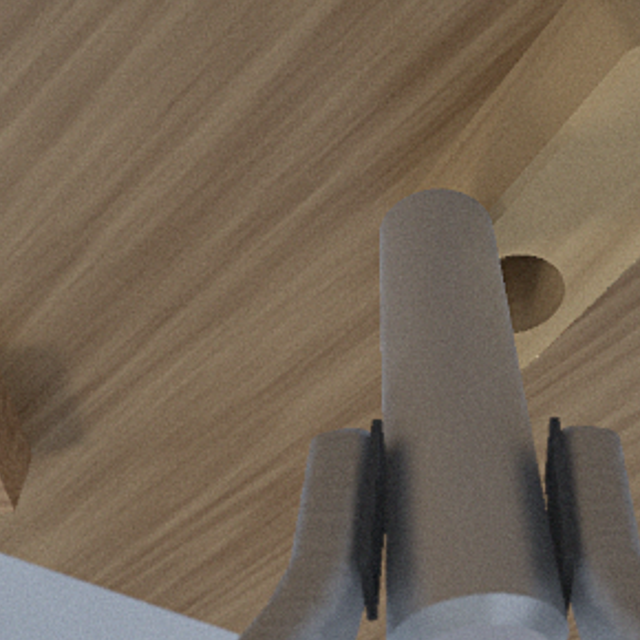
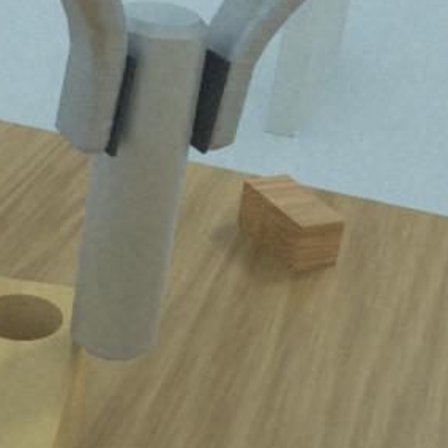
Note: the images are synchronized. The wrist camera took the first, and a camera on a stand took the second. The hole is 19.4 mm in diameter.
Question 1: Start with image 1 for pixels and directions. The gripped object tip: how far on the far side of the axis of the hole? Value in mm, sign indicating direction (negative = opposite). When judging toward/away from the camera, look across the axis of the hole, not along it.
-19

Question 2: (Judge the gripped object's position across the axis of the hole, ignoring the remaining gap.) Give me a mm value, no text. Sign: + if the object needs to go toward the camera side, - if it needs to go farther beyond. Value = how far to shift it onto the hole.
-19

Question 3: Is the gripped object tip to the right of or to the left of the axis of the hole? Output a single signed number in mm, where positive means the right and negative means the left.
-11

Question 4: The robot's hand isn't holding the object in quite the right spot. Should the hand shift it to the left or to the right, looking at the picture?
It should shift it to the right.

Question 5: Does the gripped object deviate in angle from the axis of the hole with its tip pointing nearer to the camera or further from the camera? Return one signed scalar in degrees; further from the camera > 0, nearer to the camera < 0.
1

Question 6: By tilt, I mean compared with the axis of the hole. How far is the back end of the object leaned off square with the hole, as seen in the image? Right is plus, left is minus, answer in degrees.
-2°

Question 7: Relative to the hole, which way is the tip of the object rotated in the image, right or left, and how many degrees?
Right, 2 degrees
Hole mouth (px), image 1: [513, 296]
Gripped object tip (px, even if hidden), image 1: [436, 229]
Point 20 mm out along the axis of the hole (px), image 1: [533, 375]
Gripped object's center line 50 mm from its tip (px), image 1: [461, 473]
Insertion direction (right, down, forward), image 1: [-0.15, -0.65, 0.74]
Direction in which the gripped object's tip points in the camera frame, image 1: [-0.11, -0.65, 0.75]
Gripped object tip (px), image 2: [111, 341]
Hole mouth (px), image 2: [20, 316]
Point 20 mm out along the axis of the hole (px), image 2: [24, 239]
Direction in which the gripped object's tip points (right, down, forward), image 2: [-0.09, 0.87, 0.48]
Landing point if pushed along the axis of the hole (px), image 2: [111, 344]
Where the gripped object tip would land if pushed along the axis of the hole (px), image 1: [435, 226]
